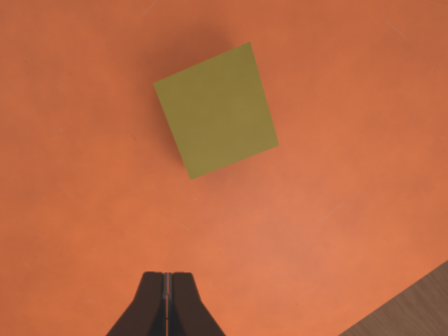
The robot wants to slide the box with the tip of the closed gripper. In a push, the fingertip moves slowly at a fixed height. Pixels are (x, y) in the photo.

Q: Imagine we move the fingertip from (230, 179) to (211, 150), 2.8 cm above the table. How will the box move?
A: It slides, and turns clockwise by about 20° (seen from above).
